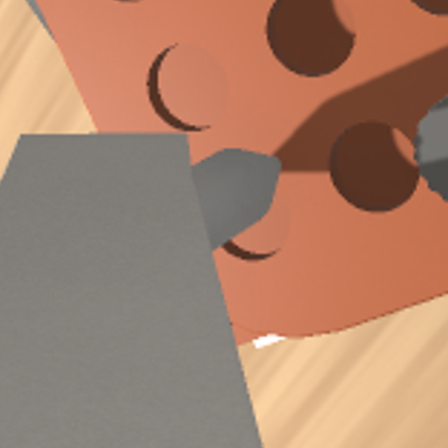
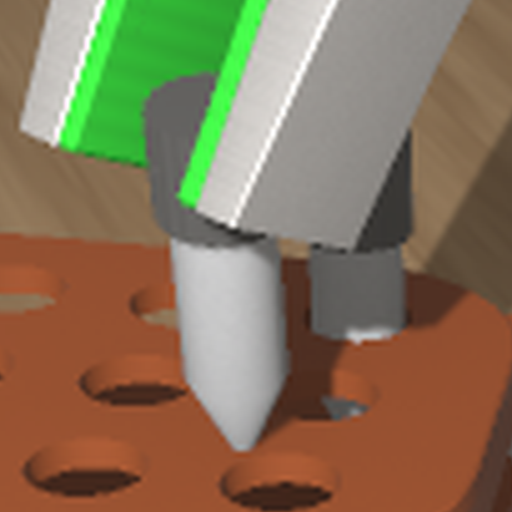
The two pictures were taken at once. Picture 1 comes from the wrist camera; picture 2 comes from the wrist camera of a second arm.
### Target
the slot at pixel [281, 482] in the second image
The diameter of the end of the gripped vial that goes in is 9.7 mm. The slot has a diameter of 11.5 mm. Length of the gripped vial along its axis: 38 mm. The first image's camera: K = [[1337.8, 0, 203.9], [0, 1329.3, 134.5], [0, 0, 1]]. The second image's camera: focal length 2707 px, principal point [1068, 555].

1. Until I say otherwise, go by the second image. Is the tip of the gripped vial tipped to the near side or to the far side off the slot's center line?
Far side
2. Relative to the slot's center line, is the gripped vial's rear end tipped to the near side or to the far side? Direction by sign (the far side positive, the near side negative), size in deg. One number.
-9
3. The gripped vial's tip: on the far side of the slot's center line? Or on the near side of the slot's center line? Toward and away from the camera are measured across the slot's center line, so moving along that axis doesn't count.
Far side
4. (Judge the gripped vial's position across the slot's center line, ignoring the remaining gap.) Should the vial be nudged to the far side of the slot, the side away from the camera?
No
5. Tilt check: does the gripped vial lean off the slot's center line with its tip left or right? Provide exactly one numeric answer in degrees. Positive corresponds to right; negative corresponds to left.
+2
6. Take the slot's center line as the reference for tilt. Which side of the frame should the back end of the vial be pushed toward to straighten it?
Right
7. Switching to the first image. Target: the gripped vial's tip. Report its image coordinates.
[272, 165]
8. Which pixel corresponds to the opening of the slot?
[248, 218]
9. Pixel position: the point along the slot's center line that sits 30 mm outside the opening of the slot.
[144, 290]
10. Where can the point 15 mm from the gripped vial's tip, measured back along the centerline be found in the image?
[211, 202]
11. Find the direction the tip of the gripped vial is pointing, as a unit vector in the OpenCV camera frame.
[0.52, -0.27, 0.81]
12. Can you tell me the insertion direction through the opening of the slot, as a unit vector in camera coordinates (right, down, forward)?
[0.40, -0.21, 0.89]
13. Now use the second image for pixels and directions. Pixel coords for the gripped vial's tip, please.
[243, 443]
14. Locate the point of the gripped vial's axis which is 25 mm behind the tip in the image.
[223, 227]
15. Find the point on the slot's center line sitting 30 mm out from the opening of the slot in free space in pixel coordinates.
[267, 192]
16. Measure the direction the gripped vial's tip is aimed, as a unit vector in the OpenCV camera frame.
[-0.12, 0.77, 0.63]
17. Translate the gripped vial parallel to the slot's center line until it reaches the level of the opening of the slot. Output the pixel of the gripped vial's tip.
[243, 446]
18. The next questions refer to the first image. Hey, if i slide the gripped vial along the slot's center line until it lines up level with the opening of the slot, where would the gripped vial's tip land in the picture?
[273, 164]
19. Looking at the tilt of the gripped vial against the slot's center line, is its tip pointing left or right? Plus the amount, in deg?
Right, 8 degrees
